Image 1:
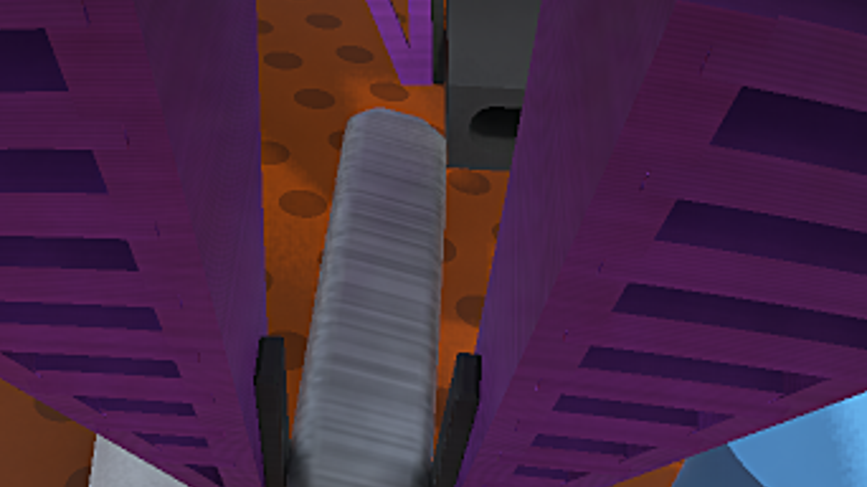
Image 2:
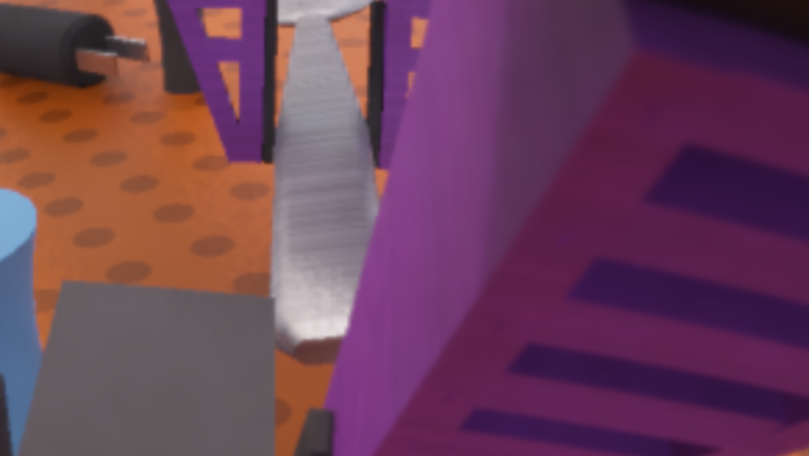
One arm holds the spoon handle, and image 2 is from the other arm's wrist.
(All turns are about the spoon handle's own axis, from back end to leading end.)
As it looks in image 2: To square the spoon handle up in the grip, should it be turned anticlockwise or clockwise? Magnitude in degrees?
11.5° clockwise
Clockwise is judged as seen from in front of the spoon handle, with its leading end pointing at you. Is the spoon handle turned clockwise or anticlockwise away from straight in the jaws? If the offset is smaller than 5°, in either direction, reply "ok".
anticlockwise
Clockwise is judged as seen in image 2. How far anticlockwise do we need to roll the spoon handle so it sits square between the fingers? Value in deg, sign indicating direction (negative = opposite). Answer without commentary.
-11.5
